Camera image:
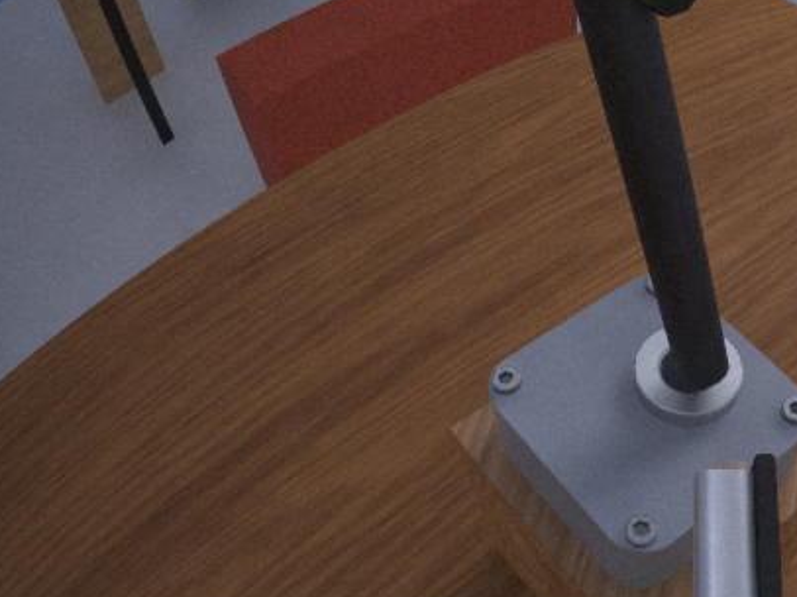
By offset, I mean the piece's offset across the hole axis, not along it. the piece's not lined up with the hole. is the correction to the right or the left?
to the left
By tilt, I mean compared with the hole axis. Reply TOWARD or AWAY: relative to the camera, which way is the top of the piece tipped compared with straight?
AWAY
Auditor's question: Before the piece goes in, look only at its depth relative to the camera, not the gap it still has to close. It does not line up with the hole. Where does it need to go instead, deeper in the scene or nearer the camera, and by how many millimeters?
Deeper in the scene, 3 mm
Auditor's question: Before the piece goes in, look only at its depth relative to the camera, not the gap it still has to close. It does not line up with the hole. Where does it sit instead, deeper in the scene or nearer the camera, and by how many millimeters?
Nearer the camera, 3 mm
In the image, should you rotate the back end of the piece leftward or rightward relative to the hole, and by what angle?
Rightward, 15°
